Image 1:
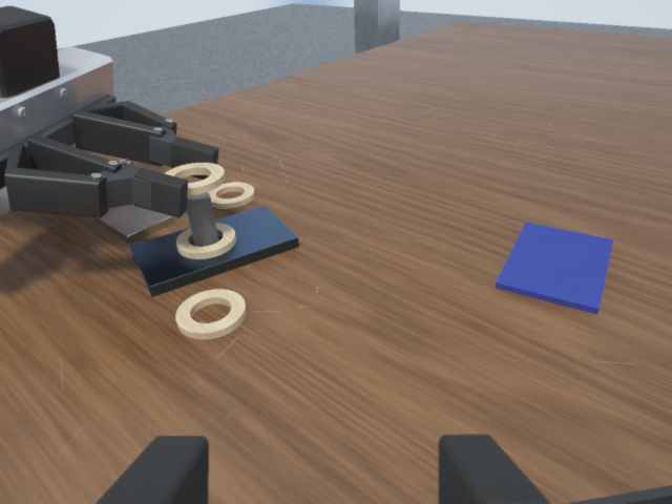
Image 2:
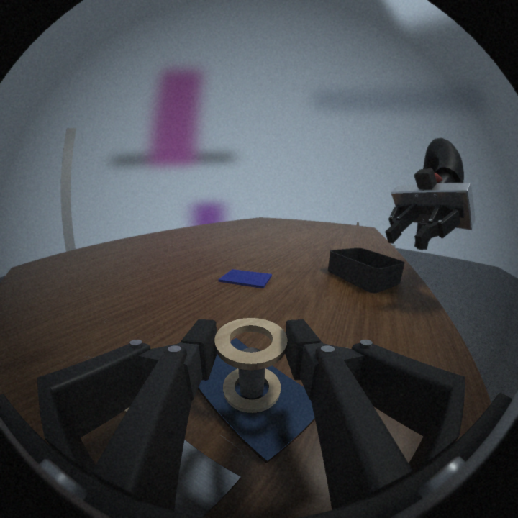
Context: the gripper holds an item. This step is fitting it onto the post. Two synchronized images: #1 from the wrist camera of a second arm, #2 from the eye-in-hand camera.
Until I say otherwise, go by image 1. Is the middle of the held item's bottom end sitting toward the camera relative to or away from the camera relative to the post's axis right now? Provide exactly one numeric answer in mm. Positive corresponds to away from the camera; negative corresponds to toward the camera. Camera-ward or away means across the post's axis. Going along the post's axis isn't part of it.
0.3
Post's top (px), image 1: (196, 195)
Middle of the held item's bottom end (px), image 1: (194, 182)
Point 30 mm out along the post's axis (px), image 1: (185, 144)
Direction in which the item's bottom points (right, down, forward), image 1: [0.05, 0.84, 0.54]
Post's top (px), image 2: (251, 355)
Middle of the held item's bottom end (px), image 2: (251, 344)
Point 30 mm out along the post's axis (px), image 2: (251, 305)
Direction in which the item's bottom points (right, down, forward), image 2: [-0.01, 0.97, 0.26]
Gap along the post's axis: 7.7 mm
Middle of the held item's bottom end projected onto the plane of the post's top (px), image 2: (251, 355)
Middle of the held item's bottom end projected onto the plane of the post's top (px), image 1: (196, 194)
